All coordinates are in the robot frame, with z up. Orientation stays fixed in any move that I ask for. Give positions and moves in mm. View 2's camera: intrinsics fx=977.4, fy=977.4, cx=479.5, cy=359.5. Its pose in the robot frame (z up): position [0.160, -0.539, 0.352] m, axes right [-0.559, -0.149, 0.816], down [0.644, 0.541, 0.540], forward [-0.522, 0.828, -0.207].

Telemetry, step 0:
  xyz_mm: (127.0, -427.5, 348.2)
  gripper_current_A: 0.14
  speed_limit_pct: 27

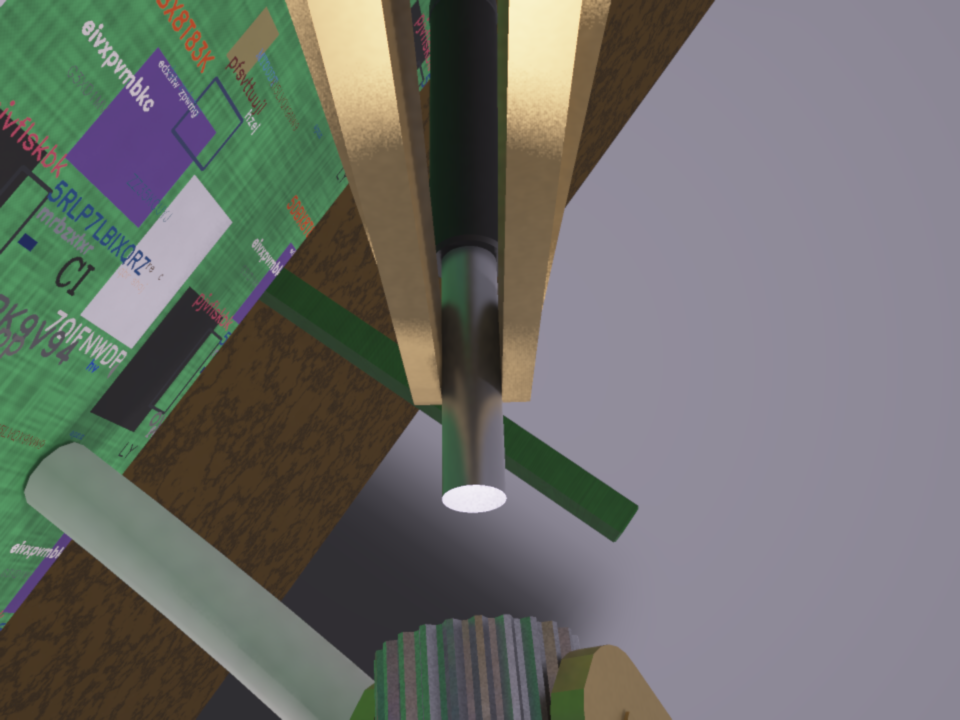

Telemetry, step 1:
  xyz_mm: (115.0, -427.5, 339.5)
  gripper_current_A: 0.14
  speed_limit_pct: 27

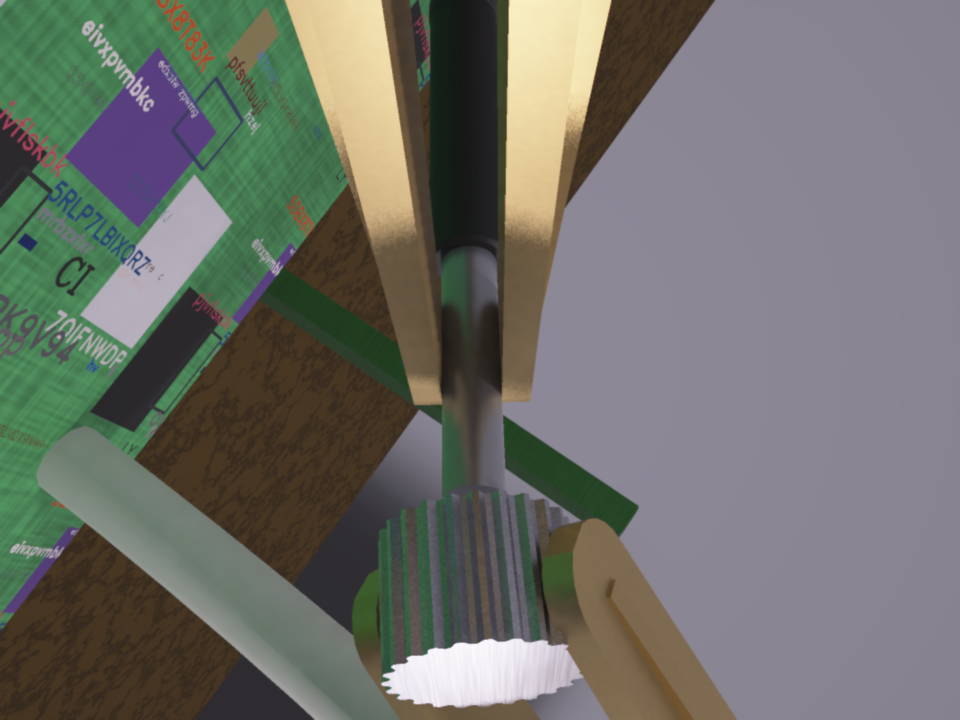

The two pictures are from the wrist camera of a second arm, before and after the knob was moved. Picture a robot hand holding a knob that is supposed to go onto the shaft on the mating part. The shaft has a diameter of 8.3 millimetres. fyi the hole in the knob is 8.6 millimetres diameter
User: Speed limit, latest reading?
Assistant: 27%
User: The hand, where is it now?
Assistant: (115.0, -427.5, 339.5)
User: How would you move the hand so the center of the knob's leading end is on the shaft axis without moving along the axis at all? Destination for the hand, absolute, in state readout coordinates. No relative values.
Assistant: (115.0, -427.6, 339.6)
